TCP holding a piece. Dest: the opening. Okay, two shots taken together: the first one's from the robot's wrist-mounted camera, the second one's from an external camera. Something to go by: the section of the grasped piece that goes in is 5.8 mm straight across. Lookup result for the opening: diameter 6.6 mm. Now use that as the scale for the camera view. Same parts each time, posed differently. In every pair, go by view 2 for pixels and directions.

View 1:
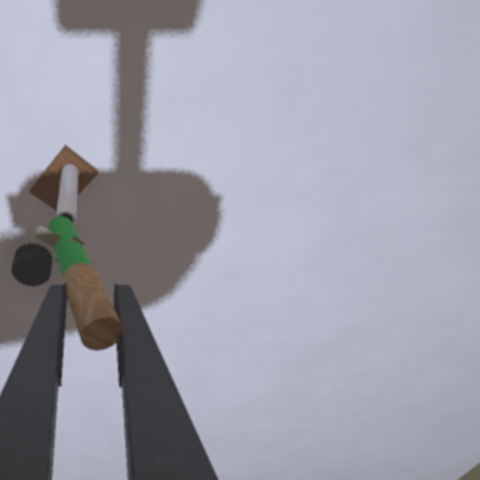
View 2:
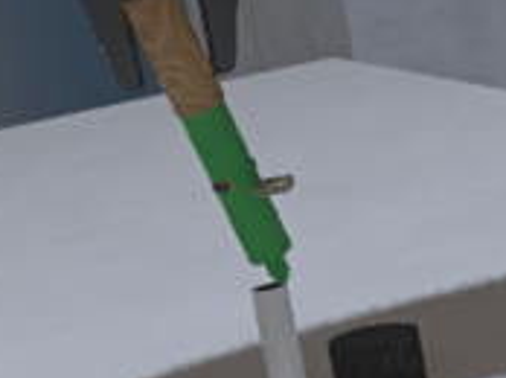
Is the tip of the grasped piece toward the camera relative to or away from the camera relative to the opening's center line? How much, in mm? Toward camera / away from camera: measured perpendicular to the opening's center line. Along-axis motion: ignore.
0 mm

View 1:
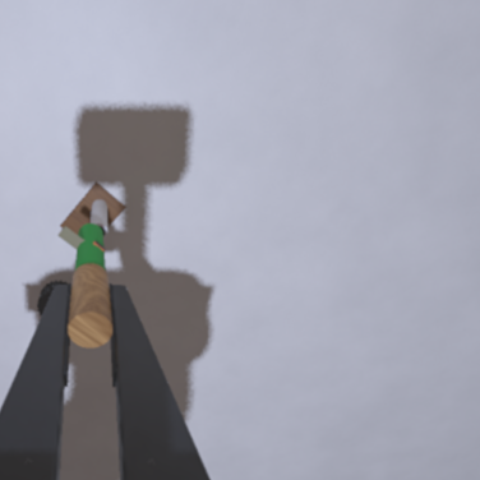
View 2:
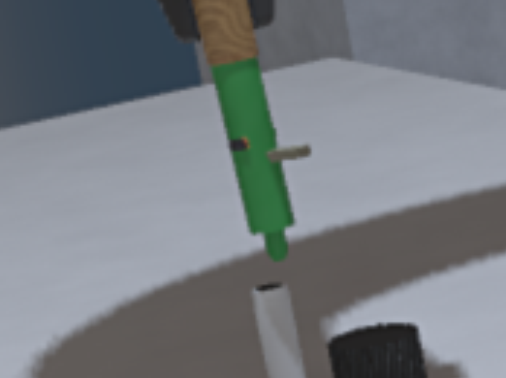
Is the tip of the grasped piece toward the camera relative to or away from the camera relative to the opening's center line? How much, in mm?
4 mm toward

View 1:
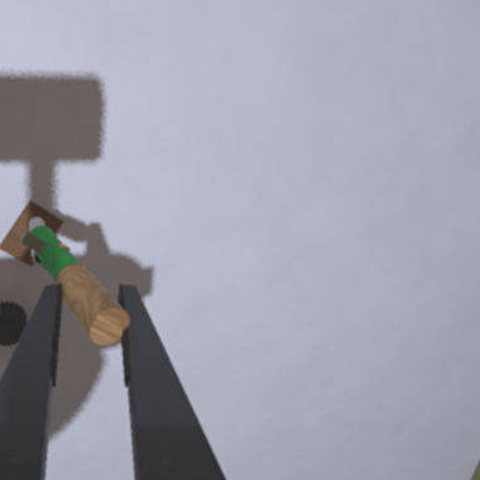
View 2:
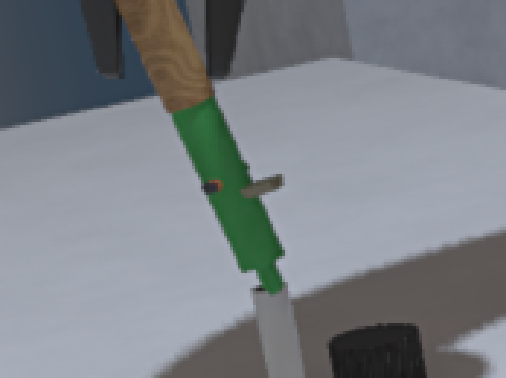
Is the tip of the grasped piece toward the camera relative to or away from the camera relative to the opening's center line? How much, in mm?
15 mm toward

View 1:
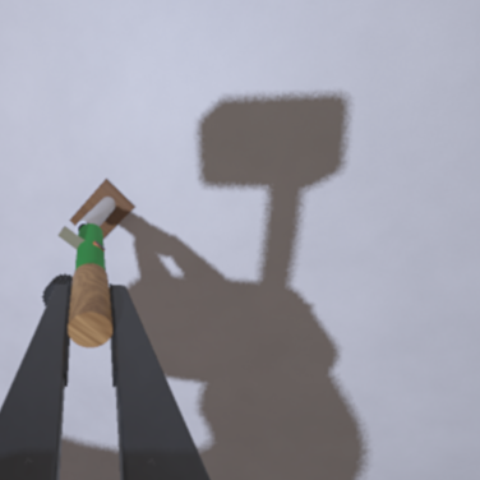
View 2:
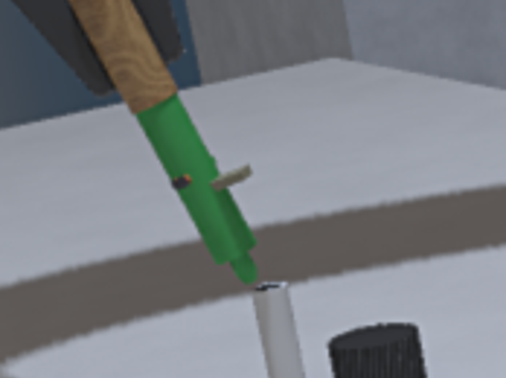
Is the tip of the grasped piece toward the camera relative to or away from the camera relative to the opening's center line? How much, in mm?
2 mm toward
